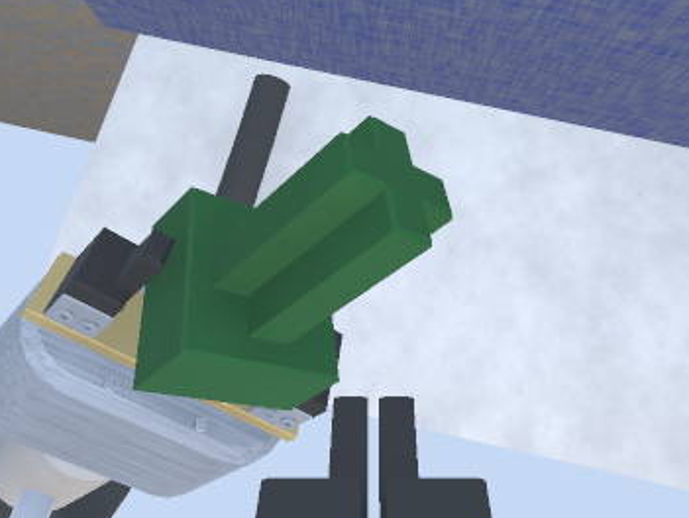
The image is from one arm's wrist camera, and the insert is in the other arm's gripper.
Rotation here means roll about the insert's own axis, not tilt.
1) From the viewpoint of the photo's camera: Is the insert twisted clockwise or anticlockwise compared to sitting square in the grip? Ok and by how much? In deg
17° anticlockwise
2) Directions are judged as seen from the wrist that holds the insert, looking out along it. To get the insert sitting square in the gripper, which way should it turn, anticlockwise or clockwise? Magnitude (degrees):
17° anticlockwise
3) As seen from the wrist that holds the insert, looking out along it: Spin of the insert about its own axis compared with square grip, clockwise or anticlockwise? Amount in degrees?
17° clockwise
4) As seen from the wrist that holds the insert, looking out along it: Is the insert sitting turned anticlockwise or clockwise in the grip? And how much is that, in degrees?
17° clockwise
